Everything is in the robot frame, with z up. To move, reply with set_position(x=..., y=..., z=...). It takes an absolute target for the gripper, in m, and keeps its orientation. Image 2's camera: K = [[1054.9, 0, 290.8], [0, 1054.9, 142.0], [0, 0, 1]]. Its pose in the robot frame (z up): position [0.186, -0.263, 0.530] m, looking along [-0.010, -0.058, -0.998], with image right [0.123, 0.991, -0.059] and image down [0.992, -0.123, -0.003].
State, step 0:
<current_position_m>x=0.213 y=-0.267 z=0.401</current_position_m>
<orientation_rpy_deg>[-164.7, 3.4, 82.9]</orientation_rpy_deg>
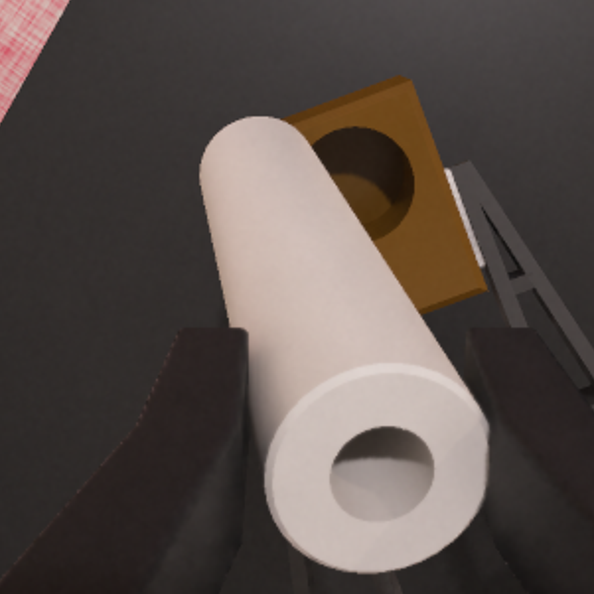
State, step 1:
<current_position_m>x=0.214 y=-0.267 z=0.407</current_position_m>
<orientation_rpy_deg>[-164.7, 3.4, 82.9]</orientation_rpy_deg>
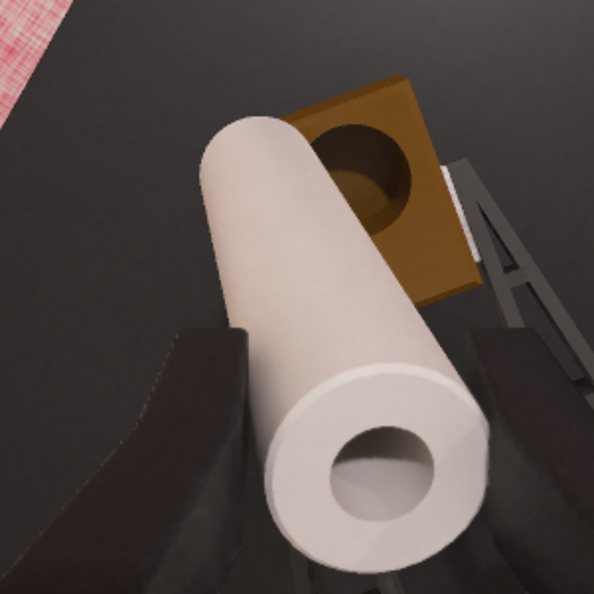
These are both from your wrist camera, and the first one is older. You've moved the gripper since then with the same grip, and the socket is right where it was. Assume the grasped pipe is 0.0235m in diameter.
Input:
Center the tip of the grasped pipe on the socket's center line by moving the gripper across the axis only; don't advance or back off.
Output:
set_position(x=0.219, y=-0.248, z=0.406)
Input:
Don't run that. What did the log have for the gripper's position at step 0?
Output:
x=0.213 y=-0.267 z=0.401
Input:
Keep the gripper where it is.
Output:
set_position(x=0.214, y=-0.267, z=0.407)
